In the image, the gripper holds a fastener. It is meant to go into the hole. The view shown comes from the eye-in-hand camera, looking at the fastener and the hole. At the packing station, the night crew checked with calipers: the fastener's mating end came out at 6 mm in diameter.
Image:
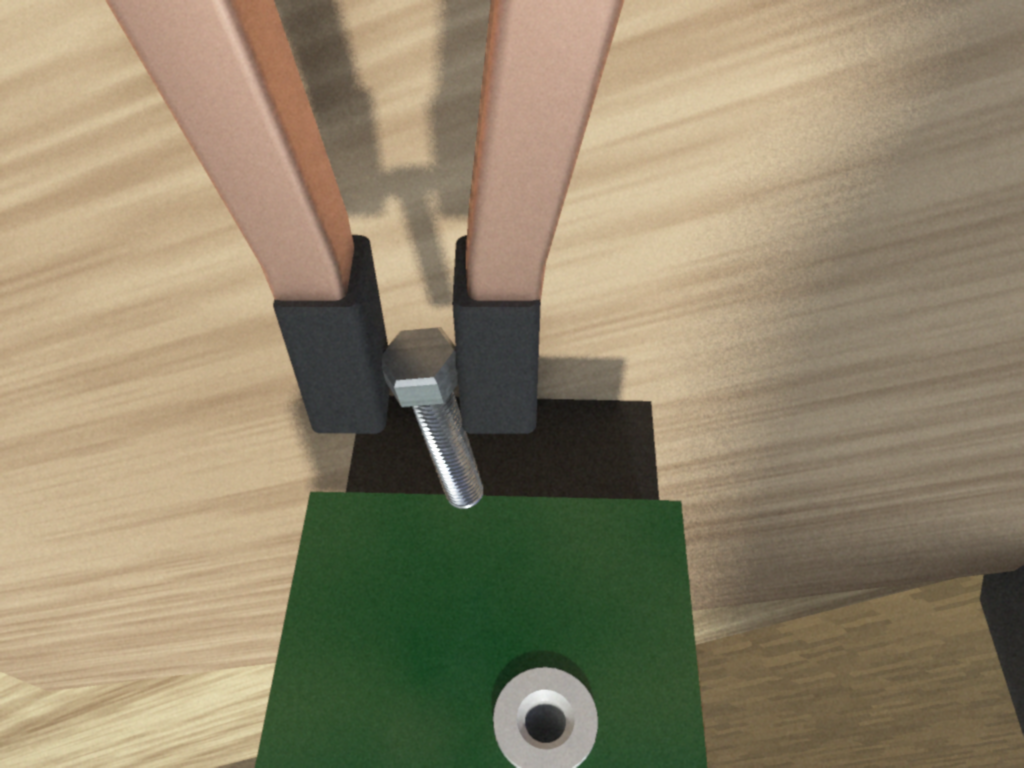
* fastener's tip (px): [465, 492]
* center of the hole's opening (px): [545, 719]
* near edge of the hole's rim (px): [546, 740]
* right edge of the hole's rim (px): [566, 718]
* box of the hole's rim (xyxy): [524, 698, 566, 740]
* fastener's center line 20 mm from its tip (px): [439, 419]
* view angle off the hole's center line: 17°
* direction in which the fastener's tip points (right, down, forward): [0.13, 0.61, 0.78]
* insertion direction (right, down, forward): [0.01, 0.61, 0.79]
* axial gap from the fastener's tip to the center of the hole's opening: 19 mm
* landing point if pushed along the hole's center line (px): [470, 548]
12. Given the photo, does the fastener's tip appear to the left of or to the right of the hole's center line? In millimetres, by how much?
11 mm left
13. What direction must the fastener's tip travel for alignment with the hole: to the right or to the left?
right
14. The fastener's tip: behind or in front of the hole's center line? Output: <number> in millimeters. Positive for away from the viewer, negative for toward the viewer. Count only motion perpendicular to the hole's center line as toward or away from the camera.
29
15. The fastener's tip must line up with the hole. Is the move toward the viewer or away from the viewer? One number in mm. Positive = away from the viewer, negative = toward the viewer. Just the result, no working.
-29
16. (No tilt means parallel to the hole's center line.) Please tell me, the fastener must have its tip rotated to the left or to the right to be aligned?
To the left.
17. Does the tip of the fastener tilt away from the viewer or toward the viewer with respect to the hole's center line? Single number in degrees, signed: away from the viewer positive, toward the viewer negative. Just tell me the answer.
-1
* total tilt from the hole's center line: 7°
